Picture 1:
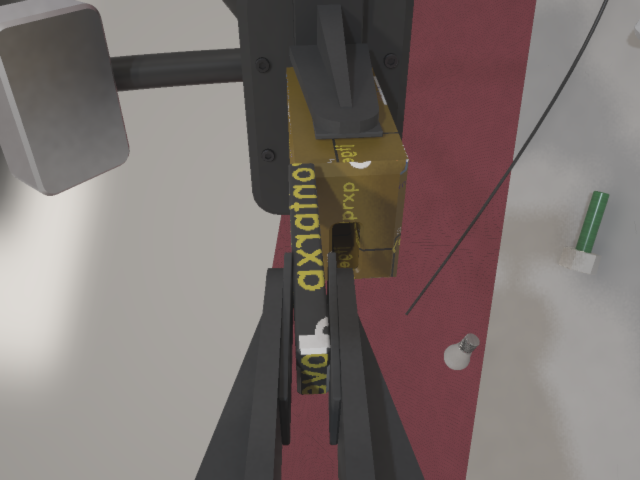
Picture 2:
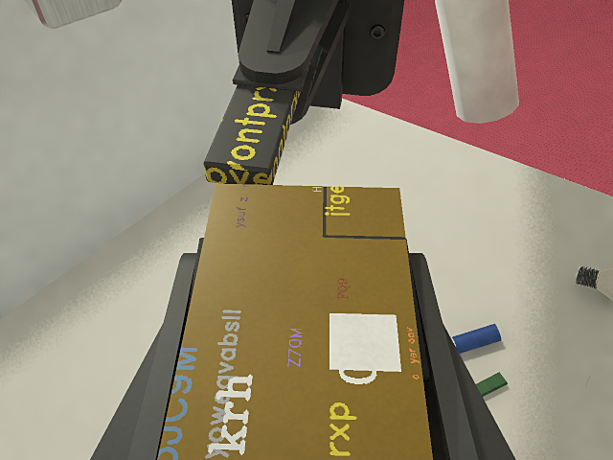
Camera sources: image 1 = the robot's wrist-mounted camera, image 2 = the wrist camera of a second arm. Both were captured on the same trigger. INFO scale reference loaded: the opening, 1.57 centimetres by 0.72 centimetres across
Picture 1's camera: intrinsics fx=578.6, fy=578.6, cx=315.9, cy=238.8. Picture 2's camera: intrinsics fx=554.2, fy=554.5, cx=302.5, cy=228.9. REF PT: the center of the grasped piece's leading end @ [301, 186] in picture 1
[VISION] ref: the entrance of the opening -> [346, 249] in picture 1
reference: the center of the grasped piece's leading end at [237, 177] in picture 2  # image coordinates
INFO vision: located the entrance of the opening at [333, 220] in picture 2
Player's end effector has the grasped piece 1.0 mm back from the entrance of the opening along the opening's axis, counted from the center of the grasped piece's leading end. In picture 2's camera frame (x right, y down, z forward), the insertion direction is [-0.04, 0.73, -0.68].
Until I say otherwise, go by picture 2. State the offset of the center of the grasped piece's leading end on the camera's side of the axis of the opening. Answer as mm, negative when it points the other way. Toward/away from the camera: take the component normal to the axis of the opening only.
9.6

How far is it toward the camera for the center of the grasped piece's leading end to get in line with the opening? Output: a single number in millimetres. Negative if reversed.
-9.6

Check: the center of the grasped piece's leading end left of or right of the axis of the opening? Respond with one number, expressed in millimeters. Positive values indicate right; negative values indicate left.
-21.4

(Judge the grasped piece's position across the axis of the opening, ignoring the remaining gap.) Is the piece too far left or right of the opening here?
left

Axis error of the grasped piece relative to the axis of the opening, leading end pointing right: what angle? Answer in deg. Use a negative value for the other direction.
-7

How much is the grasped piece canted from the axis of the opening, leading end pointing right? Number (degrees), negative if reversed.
-7

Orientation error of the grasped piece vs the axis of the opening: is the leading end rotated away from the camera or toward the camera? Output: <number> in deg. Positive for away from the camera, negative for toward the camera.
1

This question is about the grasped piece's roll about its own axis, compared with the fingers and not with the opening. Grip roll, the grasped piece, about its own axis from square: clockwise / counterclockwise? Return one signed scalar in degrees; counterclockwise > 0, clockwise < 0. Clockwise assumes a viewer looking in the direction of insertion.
0
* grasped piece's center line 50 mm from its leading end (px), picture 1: [313, 370]
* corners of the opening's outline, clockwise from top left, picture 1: [332, 225], [361, 224], [358, 271], [331, 272]
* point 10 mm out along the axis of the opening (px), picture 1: [350, 274]
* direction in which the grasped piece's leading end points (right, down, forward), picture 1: [-0.06, -0.71, 0.70]
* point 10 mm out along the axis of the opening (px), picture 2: [333, 189]
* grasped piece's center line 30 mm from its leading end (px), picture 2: [267, 95]
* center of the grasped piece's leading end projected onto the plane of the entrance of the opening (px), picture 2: [236, 180]
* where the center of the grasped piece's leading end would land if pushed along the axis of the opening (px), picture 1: [301, 183]

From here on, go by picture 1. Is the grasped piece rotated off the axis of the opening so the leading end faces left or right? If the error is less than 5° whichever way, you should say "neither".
neither

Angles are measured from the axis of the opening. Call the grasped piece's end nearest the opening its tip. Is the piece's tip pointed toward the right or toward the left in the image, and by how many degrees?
Toward the right, 2°
